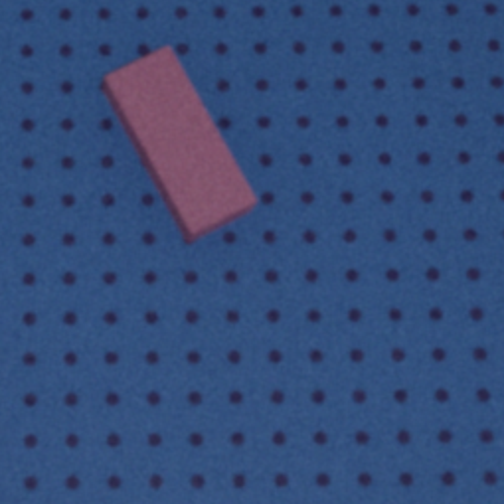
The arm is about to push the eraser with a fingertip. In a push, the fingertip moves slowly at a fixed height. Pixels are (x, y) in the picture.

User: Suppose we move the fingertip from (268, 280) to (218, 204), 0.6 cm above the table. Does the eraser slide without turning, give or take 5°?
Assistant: Yes.
